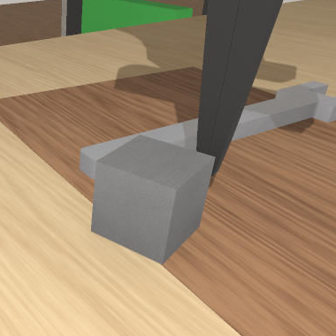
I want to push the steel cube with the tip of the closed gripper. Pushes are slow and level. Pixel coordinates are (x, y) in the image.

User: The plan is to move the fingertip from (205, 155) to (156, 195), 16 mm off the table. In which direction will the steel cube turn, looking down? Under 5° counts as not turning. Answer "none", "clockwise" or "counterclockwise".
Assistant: none
